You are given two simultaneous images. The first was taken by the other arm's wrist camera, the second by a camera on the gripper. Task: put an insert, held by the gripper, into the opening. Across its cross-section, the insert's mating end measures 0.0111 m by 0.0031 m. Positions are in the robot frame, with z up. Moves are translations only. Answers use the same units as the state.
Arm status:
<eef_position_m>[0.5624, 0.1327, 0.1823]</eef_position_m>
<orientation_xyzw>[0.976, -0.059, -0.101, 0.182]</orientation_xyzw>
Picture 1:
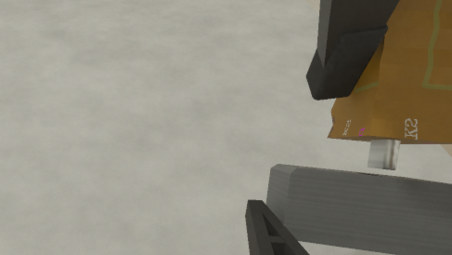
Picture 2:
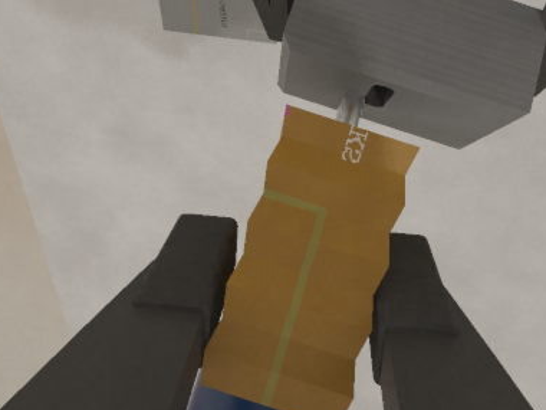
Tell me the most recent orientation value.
[0.976, -0.059, -0.101, 0.182]
